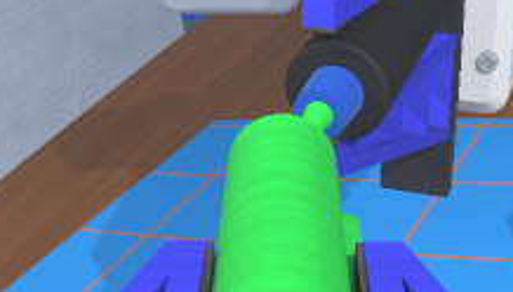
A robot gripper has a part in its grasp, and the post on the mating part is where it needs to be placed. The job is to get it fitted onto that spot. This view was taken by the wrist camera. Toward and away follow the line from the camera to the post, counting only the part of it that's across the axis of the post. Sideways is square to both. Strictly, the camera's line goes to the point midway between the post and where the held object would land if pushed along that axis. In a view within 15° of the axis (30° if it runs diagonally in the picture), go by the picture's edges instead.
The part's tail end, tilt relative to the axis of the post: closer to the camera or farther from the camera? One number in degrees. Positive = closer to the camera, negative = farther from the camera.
+15
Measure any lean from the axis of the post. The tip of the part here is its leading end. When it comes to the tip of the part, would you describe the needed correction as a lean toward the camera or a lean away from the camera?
Toward
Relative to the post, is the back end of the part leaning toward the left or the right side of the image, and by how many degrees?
Toward the right side, 14 degrees
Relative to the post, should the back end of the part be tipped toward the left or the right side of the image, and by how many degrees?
Toward the left side, 14 degrees
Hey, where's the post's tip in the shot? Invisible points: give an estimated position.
(306, 131)
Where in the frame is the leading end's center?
(282, 162)
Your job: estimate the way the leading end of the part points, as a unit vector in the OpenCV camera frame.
[0.00, -0.37, 0.93]
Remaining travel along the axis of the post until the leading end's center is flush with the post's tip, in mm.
10.0 mm
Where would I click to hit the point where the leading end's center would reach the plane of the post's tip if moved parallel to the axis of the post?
(306, 129)
